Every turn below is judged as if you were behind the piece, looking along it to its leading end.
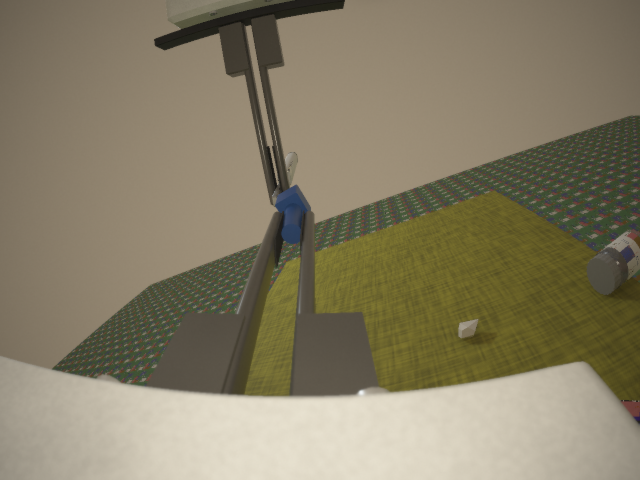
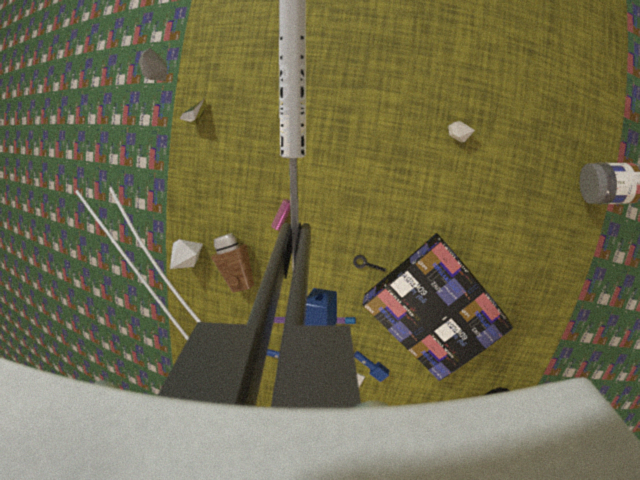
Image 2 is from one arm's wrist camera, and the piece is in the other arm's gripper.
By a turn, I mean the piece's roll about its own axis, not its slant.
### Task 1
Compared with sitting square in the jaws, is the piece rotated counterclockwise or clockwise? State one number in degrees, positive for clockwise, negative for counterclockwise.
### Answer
-28
